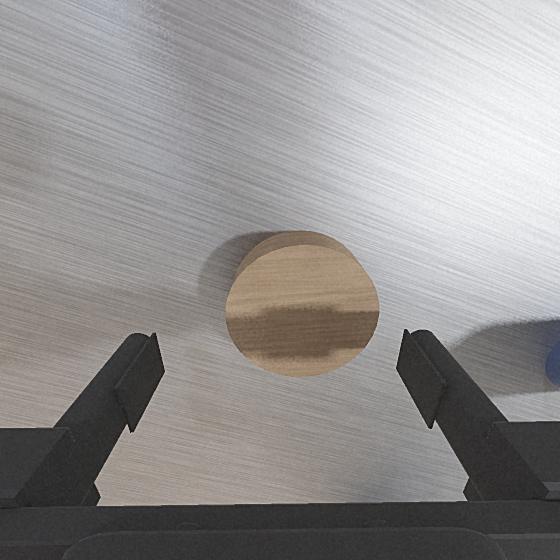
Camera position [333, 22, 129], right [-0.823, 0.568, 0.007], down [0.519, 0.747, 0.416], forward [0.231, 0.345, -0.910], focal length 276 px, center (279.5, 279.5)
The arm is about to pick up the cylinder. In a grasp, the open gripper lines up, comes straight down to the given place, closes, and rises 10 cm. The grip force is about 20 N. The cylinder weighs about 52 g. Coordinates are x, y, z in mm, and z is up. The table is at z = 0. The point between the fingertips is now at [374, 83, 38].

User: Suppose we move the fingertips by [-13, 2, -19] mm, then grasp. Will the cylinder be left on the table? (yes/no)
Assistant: no

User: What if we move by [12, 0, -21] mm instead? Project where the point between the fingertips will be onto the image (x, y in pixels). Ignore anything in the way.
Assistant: [260, 332]

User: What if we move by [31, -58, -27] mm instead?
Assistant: [151, 258]

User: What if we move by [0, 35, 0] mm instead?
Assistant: [324, 401]

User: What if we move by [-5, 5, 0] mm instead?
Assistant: [298, 353]
